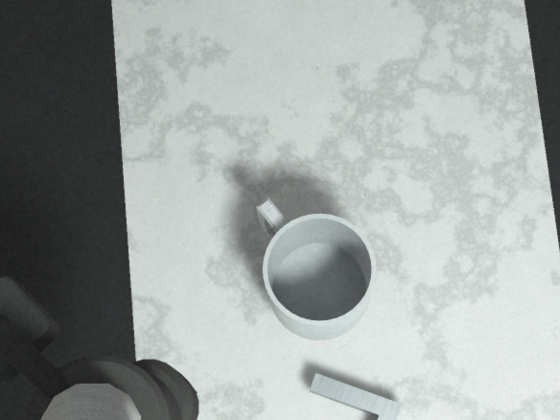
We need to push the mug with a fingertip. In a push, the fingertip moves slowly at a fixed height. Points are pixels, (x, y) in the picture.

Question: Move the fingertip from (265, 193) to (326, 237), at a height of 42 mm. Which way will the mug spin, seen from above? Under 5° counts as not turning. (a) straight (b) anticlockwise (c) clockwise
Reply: c
